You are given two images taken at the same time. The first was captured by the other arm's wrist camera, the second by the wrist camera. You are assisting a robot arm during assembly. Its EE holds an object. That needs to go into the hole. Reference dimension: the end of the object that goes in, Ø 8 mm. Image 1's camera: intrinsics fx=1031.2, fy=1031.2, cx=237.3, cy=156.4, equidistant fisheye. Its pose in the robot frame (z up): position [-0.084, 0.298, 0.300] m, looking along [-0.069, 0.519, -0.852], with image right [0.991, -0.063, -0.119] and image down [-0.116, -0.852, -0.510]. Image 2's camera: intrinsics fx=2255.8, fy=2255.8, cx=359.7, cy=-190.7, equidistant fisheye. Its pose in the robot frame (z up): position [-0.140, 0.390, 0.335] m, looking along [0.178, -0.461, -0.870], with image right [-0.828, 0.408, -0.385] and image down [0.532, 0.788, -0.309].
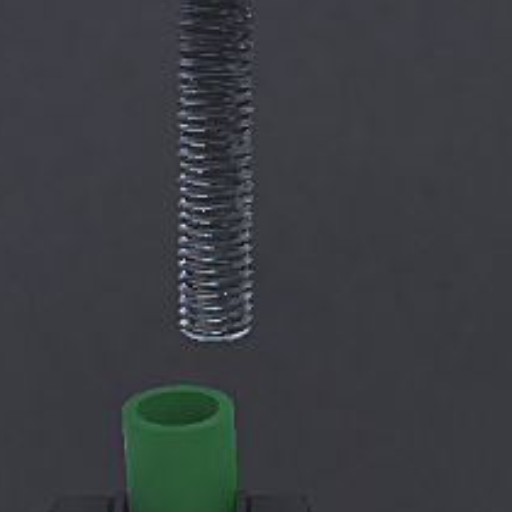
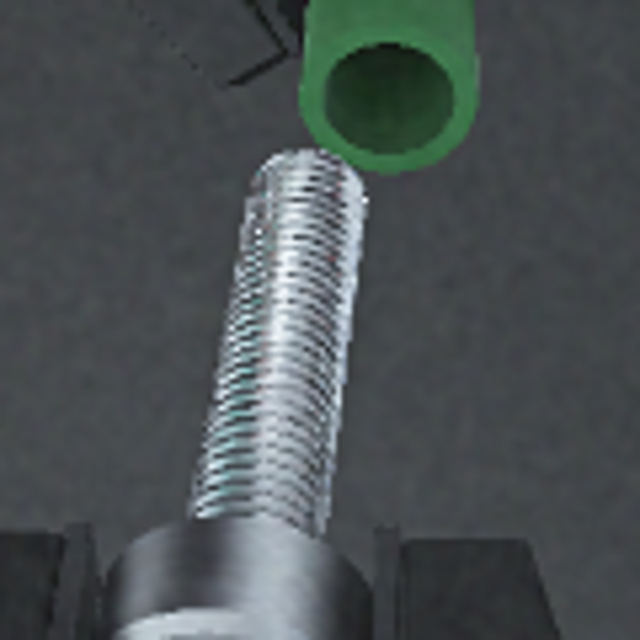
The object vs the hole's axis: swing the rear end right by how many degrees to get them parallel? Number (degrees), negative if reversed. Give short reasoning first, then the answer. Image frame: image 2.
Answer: Tip at [309, 192]
30 mm back along its center line: [260, 491]
If it were straight, that would be at [283, 492]
The difference has a component of 22.7 px left
At about 17.48 px/mm, that's 22.7 / 17.48 = 1.3 mm
Its rear end leans asin(1.3 / 30) = 2° that way, so its tip points right
Final answer: 2
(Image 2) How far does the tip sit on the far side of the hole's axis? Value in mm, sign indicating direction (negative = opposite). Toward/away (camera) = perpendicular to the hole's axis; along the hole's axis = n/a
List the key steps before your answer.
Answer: Image 2: tip at [309, 192], hole at [388, 99]
Image 1: tip at [215, 329], hole at [177, 407]
Let g be the gap along the axis, d the offset away from image 2's camera, and s the offset to the right in image 2
s ≈ -5.1 mm
In image 2 it looks 6.6 mm out along the axis: 0.54 g + 0.84 d + 0.02 s = 6.6
In image 1 it looks 8.3 mm out along the axis: 0.91 g + 0.3 d + 0.29 s = 8.3
Solving: g = 10.3 mm, d = 1.4 mm
Final answer: 1.4
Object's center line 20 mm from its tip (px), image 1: [215, 148]
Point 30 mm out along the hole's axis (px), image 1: [164, 147]
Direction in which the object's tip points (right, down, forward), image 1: [0.00, 0.98, 0.21]
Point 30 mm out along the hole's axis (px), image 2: [378, 367]
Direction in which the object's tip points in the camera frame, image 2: [0.07, -0.43, 0.90]
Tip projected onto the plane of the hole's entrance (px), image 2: [316, 110]
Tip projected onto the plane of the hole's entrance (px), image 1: [219, 414]
